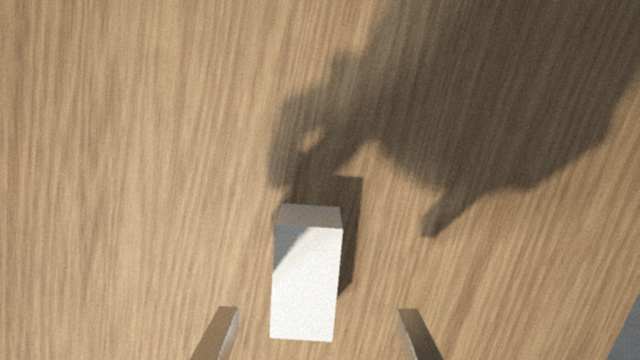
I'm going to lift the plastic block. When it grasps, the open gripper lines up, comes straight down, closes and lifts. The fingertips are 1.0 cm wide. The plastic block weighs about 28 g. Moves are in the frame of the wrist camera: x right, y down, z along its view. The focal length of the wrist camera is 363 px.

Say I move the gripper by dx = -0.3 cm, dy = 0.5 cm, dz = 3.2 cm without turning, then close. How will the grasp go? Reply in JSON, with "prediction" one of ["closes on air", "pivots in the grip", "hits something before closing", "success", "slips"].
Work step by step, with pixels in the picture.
Open fingertips: (247, 302) and (374, 303)
Their height above the table: 0.9 cm
Way in: clear.
The fingers overlap it by 1.6 cm from their tips.
Width at the pads: 2.4 cm
Once gripped, the pads press on it head-on.
Weight: about 28 g
Center of mass: (306, 269), 1.8 cm horizontally from the middle of where it's gripped
The pads can hold that.
Answer: {"prediction": "success"}
